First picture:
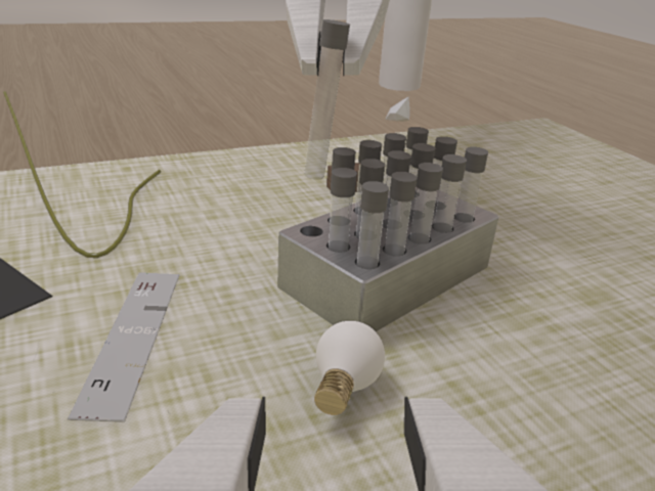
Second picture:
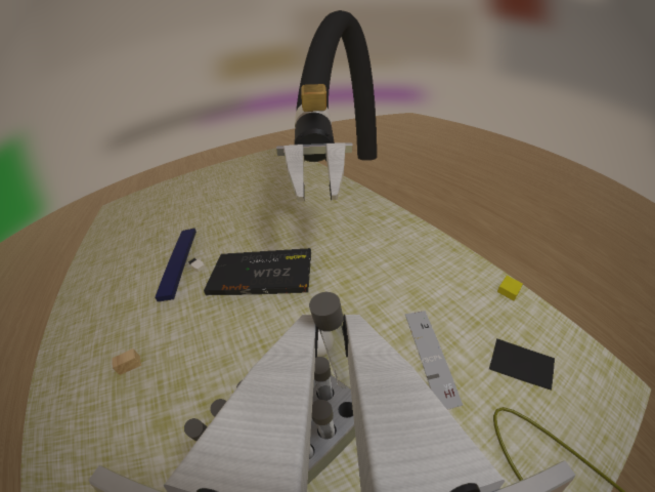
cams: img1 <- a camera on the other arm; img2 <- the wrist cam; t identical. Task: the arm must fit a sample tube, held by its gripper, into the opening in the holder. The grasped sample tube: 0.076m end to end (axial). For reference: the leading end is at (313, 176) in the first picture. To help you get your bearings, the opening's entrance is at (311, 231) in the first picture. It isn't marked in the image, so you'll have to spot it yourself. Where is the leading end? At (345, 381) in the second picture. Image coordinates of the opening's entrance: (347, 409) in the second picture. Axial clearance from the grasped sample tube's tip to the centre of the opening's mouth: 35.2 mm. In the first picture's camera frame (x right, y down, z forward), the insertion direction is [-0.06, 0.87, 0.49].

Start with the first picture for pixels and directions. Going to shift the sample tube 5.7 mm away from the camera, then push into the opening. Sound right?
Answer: Not yet. Tilt the sample tube's tail end 5° left and 2° towards the camera, pivoting on its leading end. Then make that move, and guide it straight in.

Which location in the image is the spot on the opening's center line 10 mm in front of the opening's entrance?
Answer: (312, 215)

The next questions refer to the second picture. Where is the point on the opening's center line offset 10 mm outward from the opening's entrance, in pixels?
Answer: (346, 404)

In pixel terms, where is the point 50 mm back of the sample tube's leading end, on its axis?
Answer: (333, 338)

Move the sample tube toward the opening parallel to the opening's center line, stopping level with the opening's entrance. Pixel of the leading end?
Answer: (346, 402)

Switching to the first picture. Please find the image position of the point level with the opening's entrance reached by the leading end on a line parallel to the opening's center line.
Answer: (310, 236)
